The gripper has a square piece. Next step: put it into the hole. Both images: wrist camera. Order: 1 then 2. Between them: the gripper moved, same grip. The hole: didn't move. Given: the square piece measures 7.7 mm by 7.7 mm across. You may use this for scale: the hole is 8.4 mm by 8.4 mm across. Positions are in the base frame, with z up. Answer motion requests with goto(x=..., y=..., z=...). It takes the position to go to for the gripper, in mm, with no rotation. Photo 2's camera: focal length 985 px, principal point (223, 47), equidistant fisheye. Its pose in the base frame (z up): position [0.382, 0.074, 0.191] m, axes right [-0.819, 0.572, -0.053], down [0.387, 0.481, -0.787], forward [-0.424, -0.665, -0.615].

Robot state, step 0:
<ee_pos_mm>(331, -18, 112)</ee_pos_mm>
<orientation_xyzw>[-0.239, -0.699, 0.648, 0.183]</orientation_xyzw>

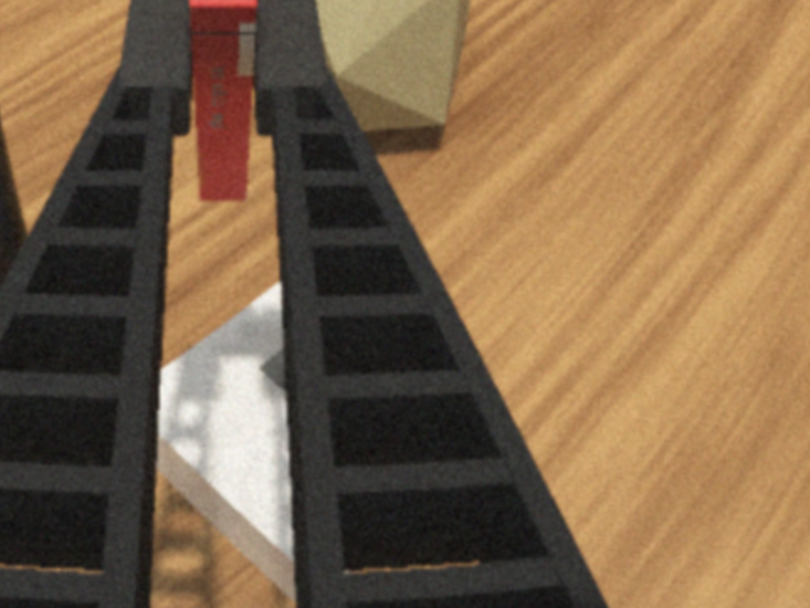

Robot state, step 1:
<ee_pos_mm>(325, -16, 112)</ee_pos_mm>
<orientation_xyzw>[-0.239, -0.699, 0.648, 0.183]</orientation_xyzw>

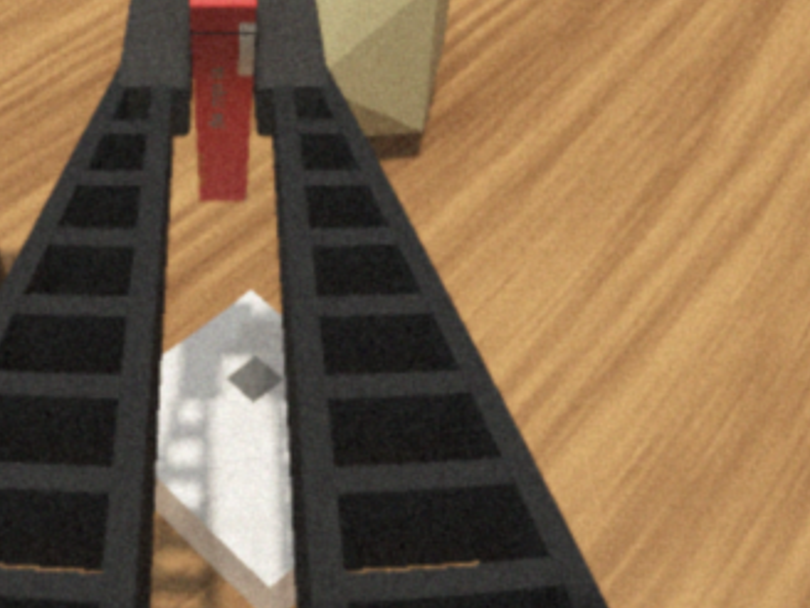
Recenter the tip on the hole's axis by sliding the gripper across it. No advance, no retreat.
goto(x=325, y=-10, z=112)

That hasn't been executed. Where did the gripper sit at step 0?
(331, -18, 112)
